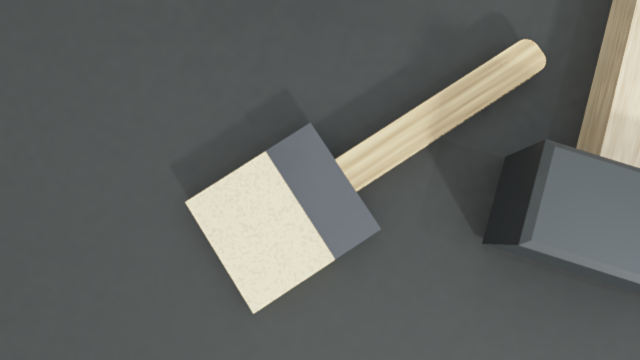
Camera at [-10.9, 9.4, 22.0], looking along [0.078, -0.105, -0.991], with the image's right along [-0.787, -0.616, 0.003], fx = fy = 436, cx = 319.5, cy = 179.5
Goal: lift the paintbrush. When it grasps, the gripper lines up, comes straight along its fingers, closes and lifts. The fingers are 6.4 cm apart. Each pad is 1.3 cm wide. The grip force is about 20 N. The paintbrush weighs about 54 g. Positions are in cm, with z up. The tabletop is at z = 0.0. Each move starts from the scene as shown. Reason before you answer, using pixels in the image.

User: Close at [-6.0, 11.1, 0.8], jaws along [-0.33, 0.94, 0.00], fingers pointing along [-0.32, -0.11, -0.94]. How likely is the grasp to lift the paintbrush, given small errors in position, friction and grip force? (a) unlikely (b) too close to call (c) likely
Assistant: Open fingertips: [194, 264] and [240, 139]
Their height above the table: 0.8 cm
Way in: clear.
The fingers overlap it by 0.6 cm from their tips.
They meet a corner or a slope.
That's too steep for friction to hold.
Answer: a

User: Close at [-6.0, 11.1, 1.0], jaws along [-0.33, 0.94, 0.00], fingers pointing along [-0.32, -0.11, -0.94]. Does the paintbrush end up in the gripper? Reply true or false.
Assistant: Open fingertips: [194, 265] and [240, 139]
Their height above the table: 1.0 cm
Way in: clear.
The fingers overlap it by 0.4 cm from their tips.
They meet a corner or a slope.
That's too steep for friction to hold.
Answer: false
